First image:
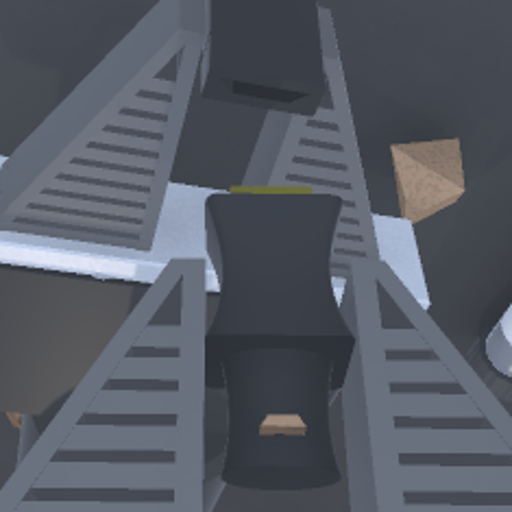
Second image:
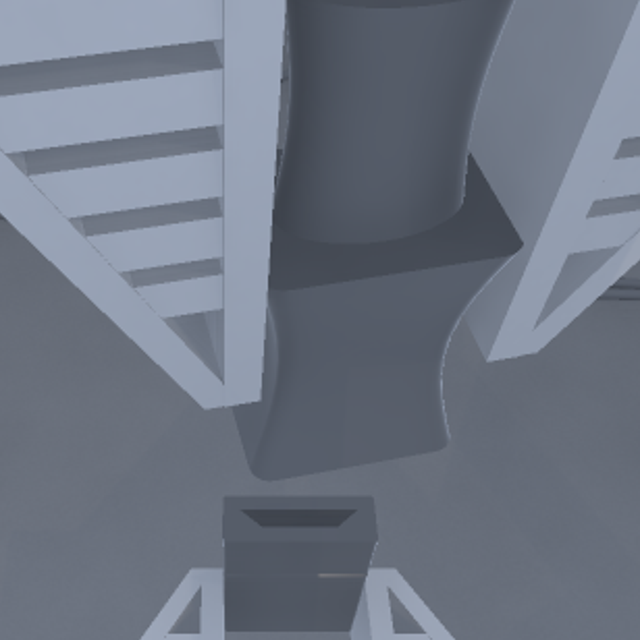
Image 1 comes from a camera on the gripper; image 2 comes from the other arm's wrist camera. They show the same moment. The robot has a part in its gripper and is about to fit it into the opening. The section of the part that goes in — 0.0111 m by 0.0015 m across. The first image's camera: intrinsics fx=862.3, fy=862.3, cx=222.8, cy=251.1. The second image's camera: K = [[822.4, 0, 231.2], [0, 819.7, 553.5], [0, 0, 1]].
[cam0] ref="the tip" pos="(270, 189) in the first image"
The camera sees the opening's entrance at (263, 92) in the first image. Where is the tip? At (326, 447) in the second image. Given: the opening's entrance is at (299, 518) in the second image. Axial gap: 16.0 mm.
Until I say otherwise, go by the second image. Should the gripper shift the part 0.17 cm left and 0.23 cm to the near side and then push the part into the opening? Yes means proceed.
No. That move goes the wrong way. Turn the part 13 degrees clockwise, as seen from its back end. Move the part 0.17 cm left and 0.23 cm to the far side. Then guide it straight in.
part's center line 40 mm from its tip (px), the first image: (280, 474)
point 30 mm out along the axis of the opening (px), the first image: (269, 261)
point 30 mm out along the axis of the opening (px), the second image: (325, 315)
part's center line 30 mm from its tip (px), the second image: (375, 153)
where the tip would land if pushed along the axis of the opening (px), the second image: (312, 537)
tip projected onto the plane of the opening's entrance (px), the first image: (267, 106)
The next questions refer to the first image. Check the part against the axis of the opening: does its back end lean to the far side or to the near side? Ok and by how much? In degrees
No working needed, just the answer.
far side, 1 degree
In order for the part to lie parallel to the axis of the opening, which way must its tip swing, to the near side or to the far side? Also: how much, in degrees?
far side, 1 degree
